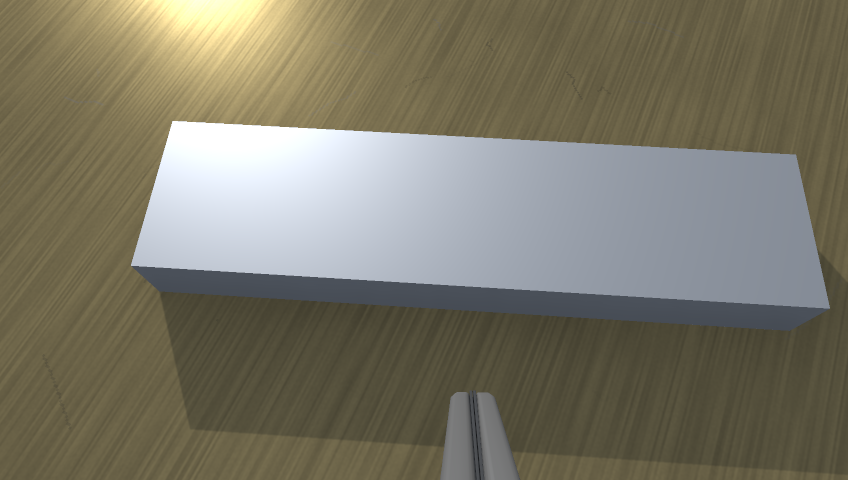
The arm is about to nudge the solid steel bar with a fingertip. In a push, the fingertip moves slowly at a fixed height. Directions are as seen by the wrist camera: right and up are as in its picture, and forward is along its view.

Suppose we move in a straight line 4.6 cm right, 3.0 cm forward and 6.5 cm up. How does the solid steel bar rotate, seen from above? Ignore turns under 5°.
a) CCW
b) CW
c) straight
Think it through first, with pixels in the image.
The push goes from (472, 400) to (632, 134).
In the image, it goes mostly up.
The center of mass is at (474, 223).
The push's line passes right of the center of mass.
Pushing up, right of the center of mass, turns it counterclockwise.
Answer: a
